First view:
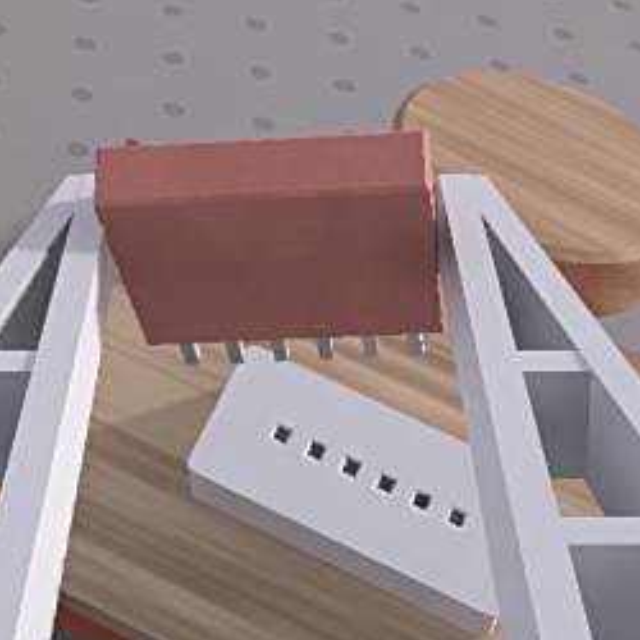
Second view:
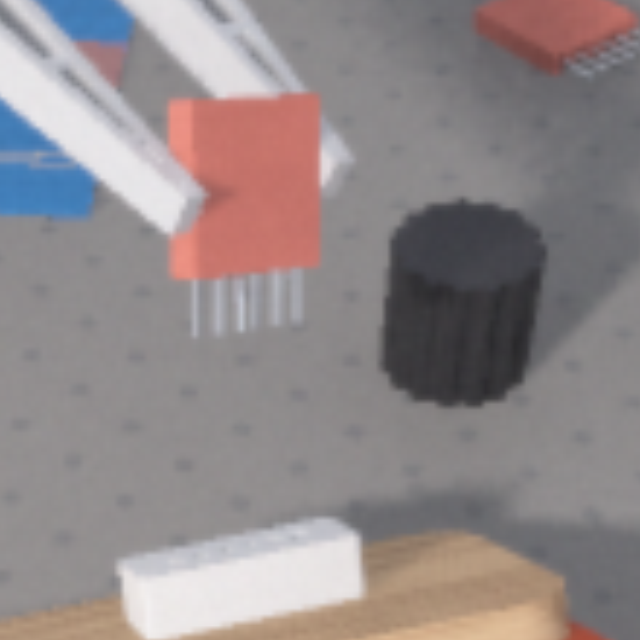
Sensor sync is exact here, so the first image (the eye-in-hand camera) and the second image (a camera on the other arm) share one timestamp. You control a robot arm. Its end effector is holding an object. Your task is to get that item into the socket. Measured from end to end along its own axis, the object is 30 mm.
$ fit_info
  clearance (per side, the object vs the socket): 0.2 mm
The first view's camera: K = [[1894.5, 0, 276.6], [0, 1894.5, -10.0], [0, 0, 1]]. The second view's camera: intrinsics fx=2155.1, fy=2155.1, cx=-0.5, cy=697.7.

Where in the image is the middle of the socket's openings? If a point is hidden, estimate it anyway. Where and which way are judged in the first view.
(368, 475)
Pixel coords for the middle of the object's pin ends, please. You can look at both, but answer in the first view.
(304, 354)
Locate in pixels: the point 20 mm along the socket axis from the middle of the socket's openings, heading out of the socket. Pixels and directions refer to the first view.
(378, 402)
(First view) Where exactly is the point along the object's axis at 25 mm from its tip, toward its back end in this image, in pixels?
(268, 202)
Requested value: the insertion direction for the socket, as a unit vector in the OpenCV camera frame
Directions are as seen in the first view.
[0.00, 0.52, 0.86]
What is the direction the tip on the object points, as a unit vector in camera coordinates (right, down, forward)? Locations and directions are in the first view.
[0.11, 0.57, 0.82]
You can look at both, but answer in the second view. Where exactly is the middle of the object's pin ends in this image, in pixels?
(247, 330)
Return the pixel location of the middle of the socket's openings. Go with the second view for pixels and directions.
(236, 547)
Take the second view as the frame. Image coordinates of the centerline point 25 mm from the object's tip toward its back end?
(245, 136)
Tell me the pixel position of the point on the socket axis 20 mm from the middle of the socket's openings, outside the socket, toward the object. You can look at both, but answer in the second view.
(217, 403)
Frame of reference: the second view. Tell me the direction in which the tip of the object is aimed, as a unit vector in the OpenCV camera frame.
[0.04, 0.96, 0.28]
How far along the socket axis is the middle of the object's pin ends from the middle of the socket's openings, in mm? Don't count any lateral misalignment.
28.6 mm
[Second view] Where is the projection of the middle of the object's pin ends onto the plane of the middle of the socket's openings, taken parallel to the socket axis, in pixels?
(274, 536)
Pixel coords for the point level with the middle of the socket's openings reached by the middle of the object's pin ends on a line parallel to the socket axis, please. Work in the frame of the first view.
(300, 465)
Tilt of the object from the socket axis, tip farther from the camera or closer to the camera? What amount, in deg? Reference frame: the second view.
closer, 1°
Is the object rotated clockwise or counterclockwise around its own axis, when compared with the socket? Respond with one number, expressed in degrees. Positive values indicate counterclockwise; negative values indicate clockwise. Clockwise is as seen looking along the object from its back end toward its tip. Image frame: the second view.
+26
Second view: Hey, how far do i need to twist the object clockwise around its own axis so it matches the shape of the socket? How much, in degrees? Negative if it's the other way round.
+26
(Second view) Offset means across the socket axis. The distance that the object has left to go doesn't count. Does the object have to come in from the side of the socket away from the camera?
Yes
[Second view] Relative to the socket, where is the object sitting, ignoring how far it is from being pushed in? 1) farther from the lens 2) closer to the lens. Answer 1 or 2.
1
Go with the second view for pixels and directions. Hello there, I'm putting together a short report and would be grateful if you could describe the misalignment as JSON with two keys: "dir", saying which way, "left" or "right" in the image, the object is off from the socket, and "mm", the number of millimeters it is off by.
{"dir": "right", "mm": 5.2}
